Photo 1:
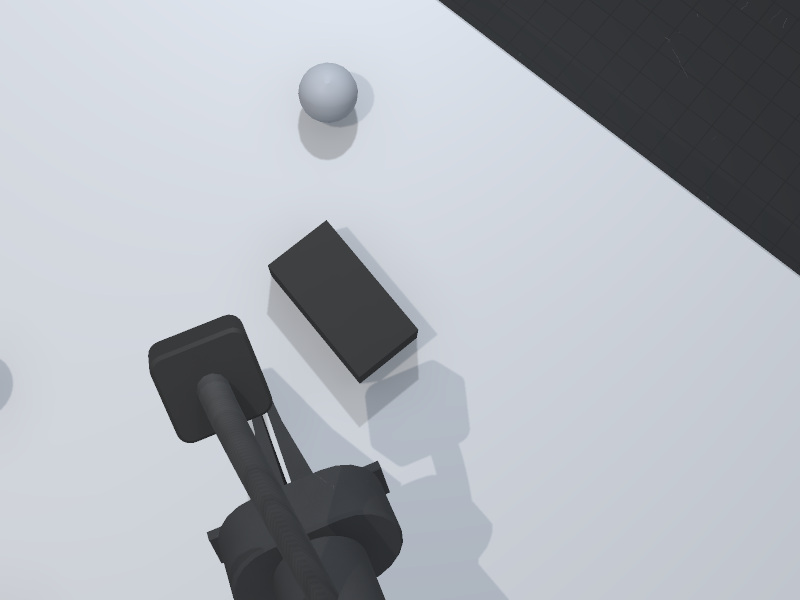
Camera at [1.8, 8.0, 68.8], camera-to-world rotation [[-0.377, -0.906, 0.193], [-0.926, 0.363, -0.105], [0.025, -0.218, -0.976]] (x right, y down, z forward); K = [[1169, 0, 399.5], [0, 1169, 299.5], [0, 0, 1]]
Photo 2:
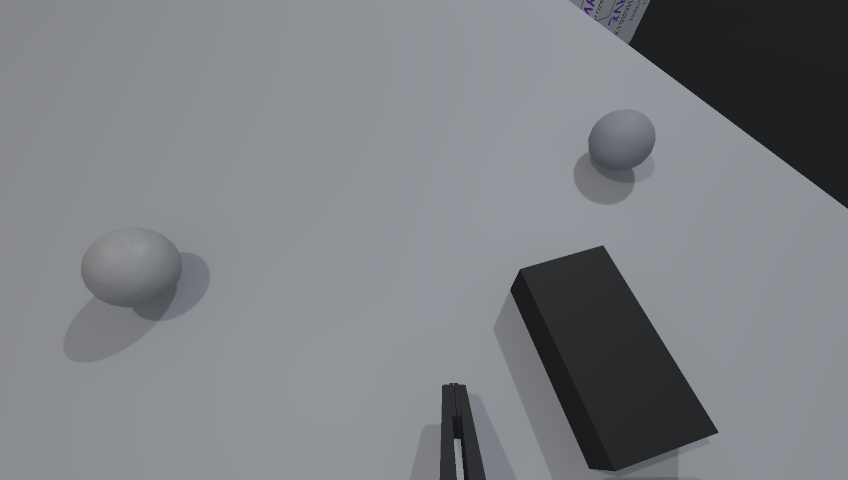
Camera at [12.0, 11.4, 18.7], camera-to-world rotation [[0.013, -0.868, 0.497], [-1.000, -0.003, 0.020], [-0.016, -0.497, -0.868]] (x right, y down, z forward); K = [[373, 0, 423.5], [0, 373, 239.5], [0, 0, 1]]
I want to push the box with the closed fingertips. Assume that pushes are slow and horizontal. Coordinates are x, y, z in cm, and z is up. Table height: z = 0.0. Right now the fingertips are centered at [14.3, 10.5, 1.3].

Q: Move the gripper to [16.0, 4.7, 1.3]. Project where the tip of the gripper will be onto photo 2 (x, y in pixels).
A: [580, 353]

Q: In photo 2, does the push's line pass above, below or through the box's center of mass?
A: Through it

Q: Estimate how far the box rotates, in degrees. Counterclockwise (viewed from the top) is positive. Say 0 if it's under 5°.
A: 0
